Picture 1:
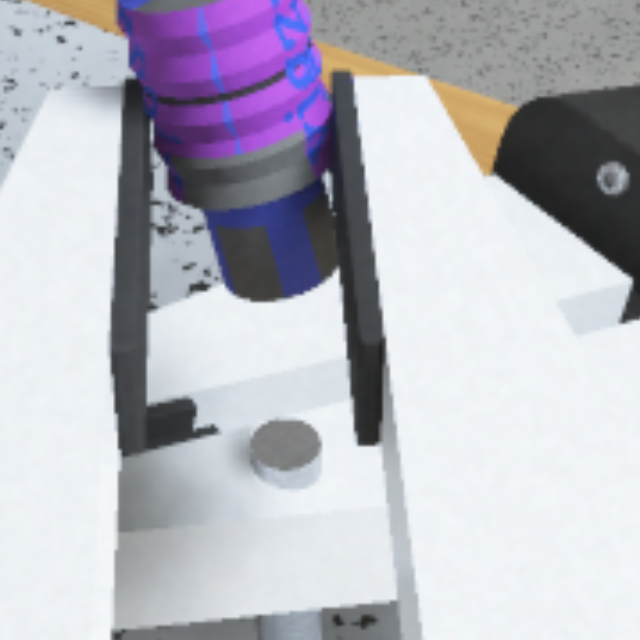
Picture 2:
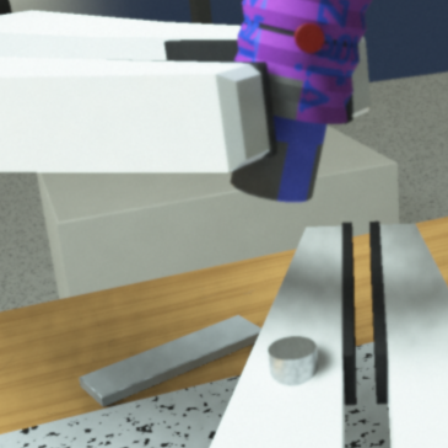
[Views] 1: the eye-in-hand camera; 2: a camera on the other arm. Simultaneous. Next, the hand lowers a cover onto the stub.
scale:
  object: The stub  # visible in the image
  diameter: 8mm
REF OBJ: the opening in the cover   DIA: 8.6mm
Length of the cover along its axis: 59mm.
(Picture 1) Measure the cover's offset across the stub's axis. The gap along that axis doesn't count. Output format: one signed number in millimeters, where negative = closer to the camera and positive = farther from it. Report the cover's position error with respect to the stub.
-1.5
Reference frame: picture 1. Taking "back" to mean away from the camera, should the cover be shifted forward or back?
back
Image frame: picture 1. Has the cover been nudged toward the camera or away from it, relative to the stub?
Toward it
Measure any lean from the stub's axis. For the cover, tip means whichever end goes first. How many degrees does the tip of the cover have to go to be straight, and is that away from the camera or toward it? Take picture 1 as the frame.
9°, away from the camera
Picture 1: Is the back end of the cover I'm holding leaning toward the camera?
No.
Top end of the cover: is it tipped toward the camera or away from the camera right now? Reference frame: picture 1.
away
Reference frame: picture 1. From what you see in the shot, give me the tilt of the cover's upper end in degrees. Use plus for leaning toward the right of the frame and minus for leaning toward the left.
-13°
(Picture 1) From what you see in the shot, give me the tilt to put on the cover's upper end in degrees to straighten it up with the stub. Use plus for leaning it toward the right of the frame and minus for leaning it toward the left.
13°
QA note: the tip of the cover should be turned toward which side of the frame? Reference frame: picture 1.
Left
